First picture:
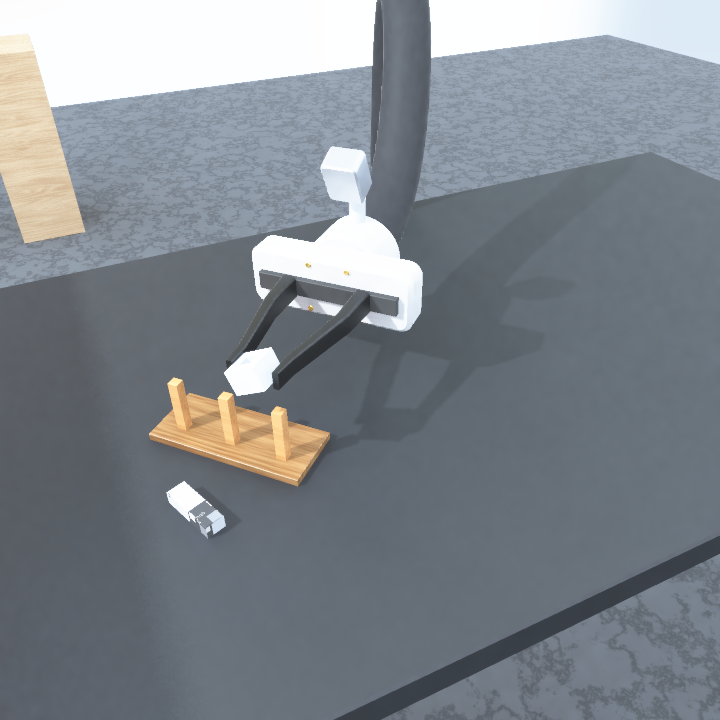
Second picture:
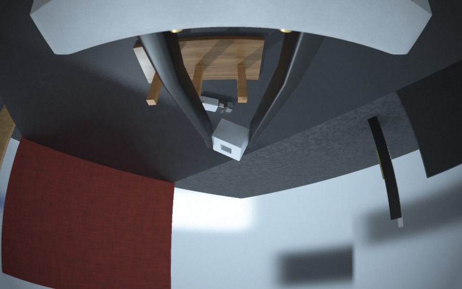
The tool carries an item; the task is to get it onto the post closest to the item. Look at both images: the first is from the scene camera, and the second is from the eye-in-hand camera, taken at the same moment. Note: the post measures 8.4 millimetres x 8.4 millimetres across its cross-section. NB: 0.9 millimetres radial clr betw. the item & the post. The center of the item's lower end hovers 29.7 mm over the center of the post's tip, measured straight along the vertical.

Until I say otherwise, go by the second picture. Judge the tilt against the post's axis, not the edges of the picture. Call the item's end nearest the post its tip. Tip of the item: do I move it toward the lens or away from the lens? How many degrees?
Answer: Toward the lens, 3°
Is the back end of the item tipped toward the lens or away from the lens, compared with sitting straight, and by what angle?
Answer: Toward the lens, 3°
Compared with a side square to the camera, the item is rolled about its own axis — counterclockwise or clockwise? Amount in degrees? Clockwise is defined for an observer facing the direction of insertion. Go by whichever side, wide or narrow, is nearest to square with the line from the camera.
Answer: 13° counterclockwise
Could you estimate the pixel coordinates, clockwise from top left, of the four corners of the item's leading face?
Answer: (221, 117), (250, 129), (247, 144), (222, 133)
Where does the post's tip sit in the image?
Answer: (242, 99)
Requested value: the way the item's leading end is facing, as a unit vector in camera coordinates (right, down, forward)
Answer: [0.43, -0.80, 0.42]
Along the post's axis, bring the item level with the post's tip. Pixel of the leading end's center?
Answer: (235, 105)
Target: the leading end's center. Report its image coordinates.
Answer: (235, 131)
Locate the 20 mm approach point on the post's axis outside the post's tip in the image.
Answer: (243, 117)
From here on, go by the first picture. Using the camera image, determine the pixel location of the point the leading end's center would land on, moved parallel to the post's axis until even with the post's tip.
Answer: (264, 415)
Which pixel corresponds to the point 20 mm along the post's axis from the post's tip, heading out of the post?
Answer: (276, 389)
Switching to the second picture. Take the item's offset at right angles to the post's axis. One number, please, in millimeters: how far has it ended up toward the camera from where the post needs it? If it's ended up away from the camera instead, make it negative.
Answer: -7.8 mm
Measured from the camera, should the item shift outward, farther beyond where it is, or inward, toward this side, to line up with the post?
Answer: Inward
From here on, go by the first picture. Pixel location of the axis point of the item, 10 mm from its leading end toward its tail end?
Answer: (253, 371)
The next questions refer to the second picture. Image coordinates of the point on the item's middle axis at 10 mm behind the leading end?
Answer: (230, 140)
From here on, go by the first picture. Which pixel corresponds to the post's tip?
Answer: (278, 411)
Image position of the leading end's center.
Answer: (260, 383)
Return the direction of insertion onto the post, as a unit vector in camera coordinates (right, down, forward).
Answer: [0.01, 0.80, 0.60]
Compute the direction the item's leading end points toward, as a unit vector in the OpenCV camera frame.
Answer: [0.40, 0.84, 0.38]
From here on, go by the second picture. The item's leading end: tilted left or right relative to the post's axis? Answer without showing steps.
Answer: right
